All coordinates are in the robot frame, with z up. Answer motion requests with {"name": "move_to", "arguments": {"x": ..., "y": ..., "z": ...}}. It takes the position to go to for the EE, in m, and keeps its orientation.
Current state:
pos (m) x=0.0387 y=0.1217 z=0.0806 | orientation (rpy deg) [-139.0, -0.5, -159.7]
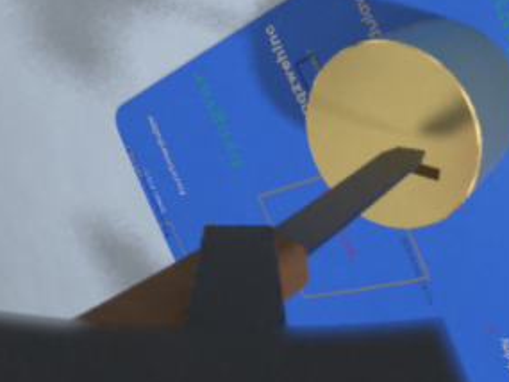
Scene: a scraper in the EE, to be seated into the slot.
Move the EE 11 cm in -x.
{"name": "move_to", "arguments": {"x": -0.0713, "y": 0.1217, "z": 0.0806}}

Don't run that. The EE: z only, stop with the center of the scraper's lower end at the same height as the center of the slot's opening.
{"name": "move_to", "arguments": {"x": 0.0387, "y": 0.1217, "z": 0.0729}}
